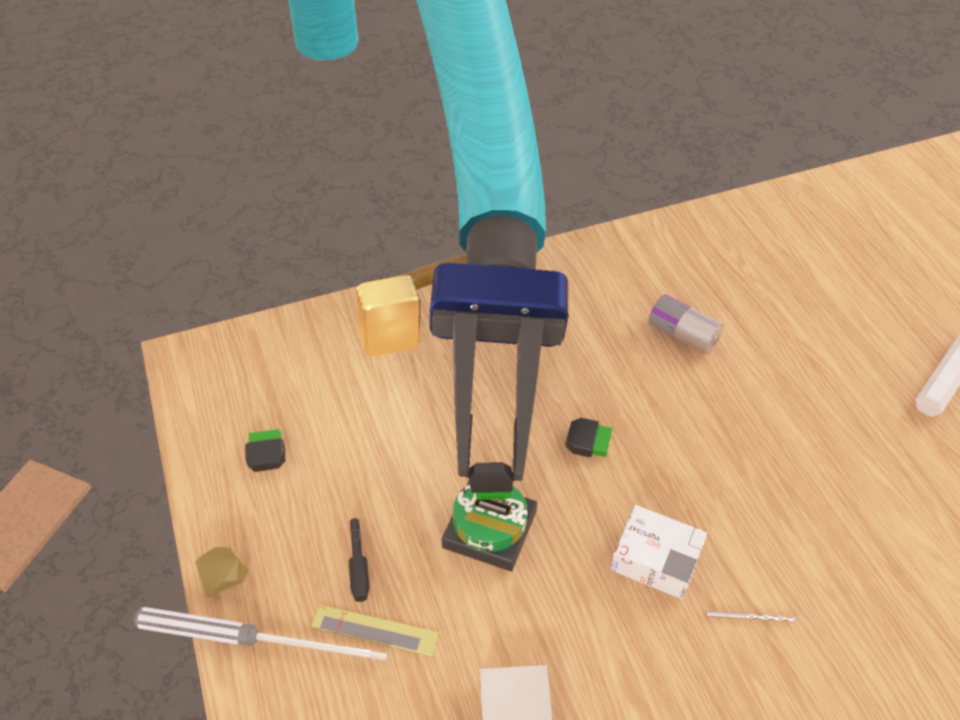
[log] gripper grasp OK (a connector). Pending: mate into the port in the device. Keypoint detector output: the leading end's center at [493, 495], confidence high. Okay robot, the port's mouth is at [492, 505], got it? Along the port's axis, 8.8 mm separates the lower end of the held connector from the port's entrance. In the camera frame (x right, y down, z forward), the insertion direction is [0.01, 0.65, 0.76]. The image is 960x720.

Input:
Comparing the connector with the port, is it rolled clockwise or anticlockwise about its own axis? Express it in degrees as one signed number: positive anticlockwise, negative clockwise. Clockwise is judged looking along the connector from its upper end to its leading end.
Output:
18

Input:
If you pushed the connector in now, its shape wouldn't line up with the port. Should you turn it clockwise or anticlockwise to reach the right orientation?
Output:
Turn it clockwise.

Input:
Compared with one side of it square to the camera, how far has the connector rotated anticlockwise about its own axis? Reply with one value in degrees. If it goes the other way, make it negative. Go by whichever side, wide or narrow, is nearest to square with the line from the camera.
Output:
-10

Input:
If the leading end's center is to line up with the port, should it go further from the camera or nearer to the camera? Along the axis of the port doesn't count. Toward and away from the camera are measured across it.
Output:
nearer

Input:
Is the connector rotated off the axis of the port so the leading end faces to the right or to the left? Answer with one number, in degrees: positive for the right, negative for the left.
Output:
5

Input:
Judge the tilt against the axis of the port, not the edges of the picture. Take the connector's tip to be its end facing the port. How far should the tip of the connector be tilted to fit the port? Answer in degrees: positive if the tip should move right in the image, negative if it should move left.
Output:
-5°

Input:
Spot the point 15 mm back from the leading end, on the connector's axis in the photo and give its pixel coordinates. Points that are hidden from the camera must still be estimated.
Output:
[491, 480]

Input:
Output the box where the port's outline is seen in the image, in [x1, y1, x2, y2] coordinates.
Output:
[474, 496, 511, 515]

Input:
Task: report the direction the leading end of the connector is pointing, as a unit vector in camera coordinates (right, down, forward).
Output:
[0.11, 0.68, 0.72]

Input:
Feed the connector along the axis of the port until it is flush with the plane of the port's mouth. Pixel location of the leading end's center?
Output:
[493, 502]
